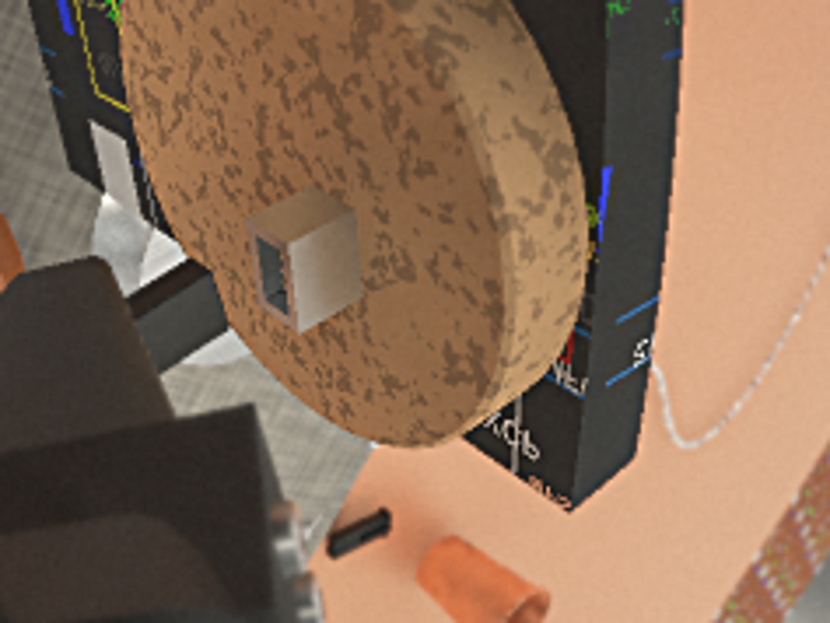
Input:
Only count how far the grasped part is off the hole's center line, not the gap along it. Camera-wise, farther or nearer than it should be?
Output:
Farther
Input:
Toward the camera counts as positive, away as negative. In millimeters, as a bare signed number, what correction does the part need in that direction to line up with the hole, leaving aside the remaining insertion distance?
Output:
2
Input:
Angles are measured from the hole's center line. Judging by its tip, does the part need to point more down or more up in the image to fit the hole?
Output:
down
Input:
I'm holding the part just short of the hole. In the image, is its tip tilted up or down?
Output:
Up
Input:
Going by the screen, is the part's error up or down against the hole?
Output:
The error is up on the screen.
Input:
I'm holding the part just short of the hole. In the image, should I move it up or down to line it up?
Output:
down
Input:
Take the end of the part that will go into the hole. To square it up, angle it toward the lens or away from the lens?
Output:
Away from the lens
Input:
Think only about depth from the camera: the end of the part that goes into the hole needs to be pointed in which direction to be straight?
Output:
Away from the camera
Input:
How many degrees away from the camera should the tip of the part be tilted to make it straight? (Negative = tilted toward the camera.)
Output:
5.8°
